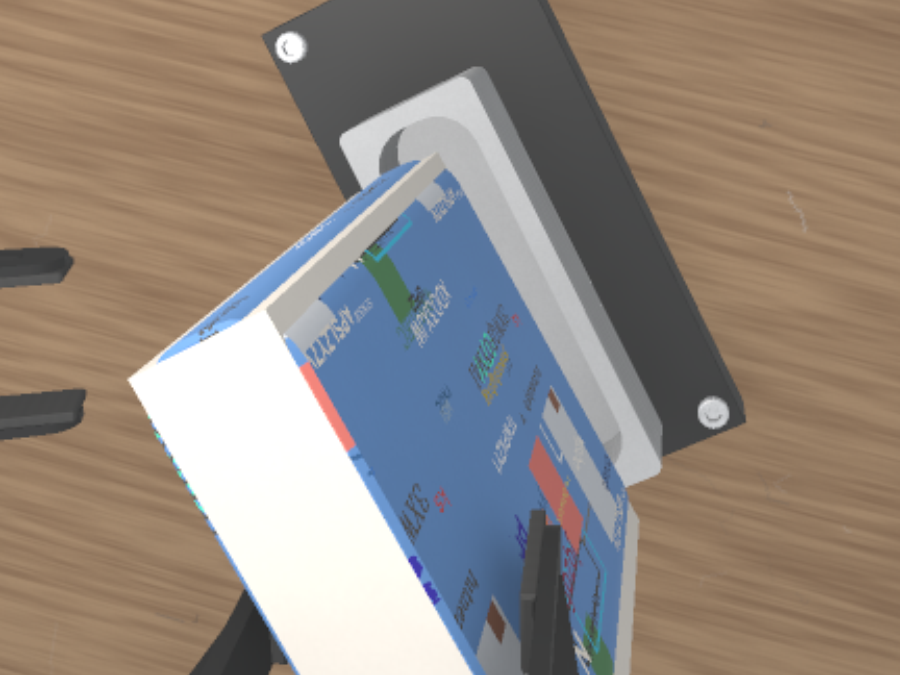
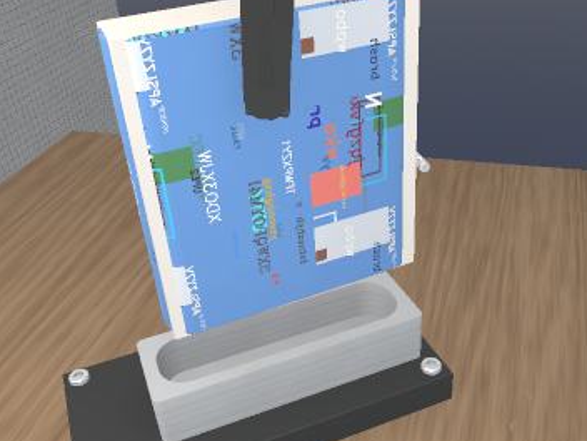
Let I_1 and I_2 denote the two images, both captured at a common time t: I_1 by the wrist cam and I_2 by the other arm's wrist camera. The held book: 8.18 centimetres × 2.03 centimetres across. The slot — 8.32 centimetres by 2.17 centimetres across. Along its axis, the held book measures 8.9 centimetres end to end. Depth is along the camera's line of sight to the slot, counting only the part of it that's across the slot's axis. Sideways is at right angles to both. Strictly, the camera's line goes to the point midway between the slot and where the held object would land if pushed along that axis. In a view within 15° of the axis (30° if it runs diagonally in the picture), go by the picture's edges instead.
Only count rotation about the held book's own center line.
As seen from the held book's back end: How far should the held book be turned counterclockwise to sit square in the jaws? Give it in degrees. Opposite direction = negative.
-28
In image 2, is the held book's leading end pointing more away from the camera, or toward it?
away
